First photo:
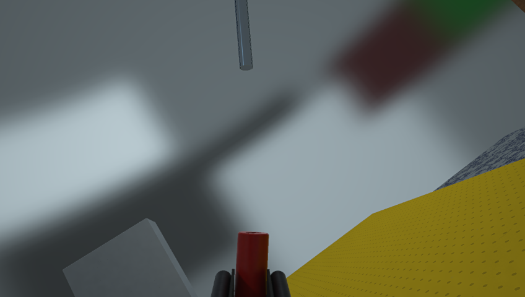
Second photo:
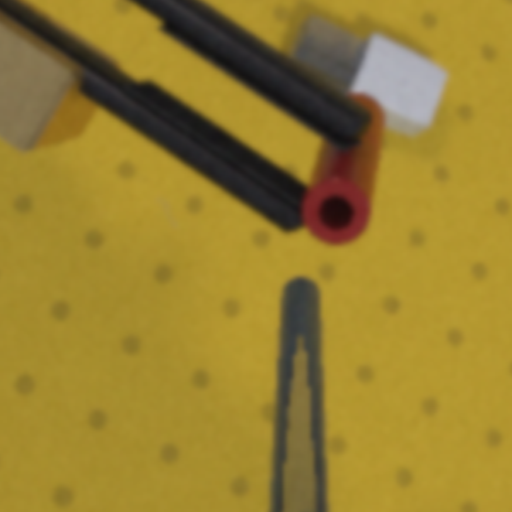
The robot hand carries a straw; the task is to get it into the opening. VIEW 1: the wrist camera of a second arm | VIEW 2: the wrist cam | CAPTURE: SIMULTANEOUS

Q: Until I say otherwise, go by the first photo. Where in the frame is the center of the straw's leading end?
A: (246, 67)
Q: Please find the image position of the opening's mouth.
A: (253, 232)
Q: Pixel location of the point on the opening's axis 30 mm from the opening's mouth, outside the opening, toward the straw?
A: (258, 144)
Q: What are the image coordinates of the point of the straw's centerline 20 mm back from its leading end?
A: (242, 16)
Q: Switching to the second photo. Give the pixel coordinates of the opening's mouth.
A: (336, 212)
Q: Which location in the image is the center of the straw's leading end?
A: (300, 296)
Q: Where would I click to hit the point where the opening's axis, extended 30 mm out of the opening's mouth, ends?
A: (321, 278)
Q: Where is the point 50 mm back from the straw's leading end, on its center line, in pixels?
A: (299, 426)
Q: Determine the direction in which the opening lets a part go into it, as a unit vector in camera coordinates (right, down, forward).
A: [0.04, -0.16, 0.99]
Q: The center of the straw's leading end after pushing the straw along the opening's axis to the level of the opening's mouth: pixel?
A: (332, 168)
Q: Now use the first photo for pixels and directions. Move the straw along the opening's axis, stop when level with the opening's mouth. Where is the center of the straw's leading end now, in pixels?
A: (236, 232)
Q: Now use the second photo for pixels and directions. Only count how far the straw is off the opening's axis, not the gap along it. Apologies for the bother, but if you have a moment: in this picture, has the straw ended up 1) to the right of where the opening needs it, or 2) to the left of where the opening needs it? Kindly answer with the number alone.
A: 2
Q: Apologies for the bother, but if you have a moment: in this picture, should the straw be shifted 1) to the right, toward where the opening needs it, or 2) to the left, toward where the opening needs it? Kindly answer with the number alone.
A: 1
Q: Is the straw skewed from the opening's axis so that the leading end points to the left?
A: Yes
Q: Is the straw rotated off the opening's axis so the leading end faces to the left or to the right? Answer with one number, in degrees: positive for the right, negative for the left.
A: -3
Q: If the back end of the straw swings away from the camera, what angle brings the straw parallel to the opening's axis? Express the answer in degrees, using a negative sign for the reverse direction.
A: 7
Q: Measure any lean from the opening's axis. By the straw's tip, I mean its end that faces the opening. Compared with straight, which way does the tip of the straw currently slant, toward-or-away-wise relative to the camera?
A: Away from the camera
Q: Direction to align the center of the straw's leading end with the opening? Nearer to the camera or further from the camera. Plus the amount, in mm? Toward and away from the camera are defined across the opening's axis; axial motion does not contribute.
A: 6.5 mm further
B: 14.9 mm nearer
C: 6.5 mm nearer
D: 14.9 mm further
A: A
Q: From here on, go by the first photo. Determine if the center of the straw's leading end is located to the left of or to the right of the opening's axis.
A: Left
